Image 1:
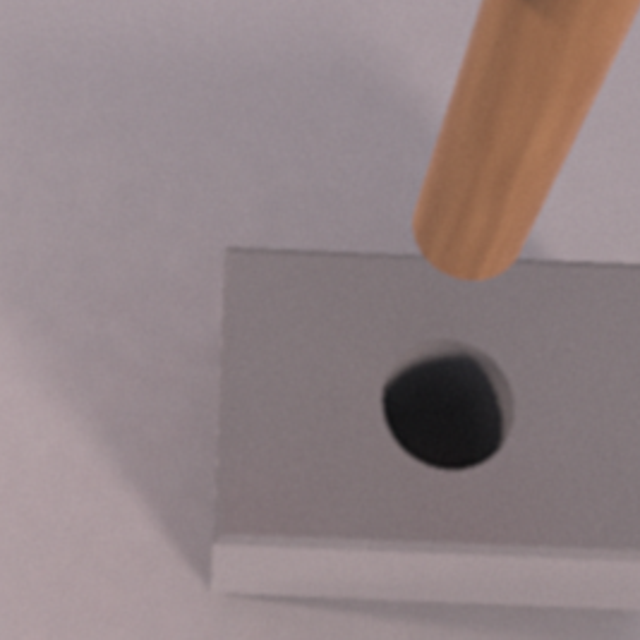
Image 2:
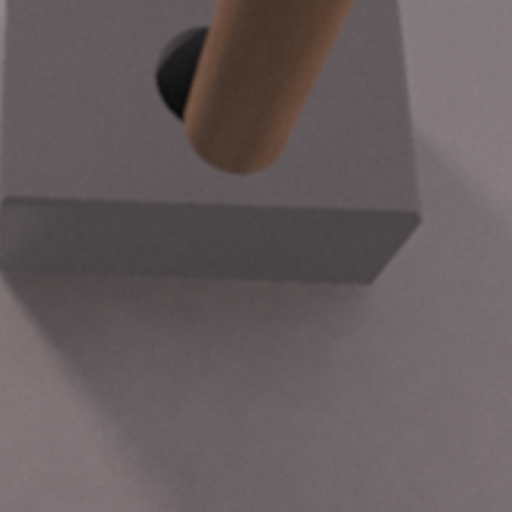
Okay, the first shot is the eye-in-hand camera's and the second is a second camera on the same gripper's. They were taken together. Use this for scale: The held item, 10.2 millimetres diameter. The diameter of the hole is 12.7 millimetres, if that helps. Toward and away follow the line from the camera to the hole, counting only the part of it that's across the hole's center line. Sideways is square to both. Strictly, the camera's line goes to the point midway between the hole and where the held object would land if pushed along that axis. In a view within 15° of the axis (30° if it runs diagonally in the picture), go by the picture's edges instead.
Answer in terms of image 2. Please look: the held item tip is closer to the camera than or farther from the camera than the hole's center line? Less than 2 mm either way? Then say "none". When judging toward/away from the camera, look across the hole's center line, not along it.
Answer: Closer
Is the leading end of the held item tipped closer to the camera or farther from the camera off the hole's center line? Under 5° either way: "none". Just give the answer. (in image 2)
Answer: none
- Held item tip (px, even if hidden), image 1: [466, 232]
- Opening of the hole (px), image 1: [448, 403]
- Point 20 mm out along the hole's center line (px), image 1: [480, 336]
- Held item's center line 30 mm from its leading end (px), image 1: [528, 78]
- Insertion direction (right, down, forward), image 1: [-0.02, 0.50, 0.86]
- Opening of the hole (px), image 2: [212, 78]
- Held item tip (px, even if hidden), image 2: [235, 129]
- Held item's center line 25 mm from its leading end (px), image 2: [275, 22]
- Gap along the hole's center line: 14.2 mm
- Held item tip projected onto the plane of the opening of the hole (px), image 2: [215, 178]
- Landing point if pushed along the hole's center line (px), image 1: [445, 287]
